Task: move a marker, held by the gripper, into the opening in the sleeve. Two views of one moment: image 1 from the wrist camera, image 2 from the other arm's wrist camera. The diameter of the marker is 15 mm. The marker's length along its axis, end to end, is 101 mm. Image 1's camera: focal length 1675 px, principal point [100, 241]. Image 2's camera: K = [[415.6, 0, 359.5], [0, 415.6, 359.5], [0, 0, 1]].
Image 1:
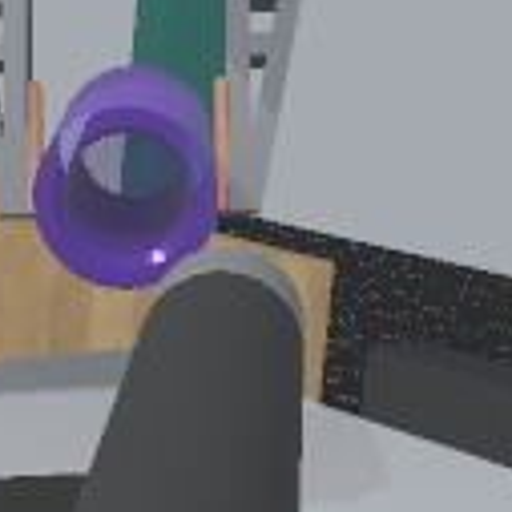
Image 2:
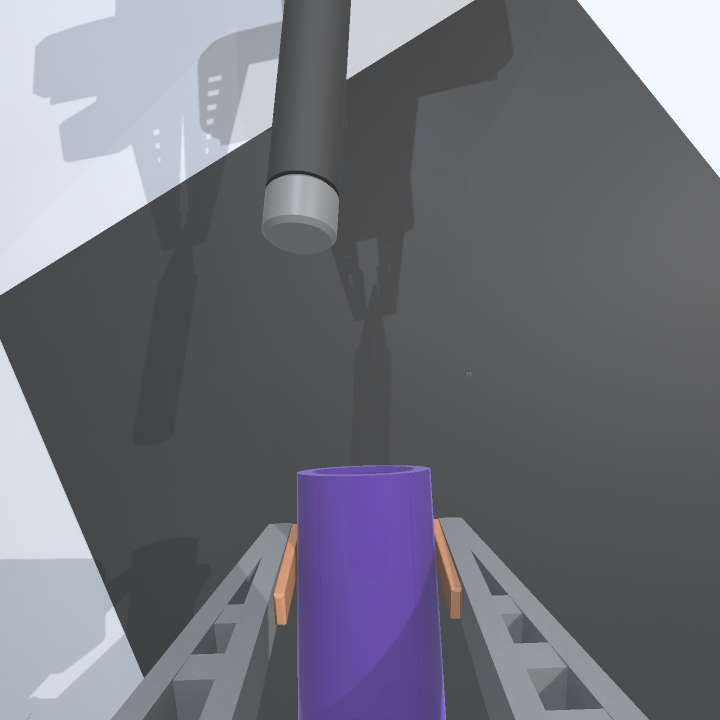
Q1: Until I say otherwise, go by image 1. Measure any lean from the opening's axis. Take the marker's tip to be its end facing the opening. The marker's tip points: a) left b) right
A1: b
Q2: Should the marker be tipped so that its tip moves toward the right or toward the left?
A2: Its tip should move toward the left.
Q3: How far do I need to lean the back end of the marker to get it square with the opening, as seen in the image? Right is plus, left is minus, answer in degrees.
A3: 4°
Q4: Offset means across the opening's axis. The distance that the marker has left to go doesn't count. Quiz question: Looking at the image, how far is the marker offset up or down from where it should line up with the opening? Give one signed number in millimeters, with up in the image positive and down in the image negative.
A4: -3 mm
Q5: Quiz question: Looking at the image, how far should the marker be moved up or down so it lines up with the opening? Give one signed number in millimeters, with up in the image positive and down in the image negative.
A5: +3 mm
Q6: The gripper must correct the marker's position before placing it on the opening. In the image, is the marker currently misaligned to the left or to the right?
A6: To the right
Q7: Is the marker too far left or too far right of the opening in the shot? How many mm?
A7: Right, 11 mm
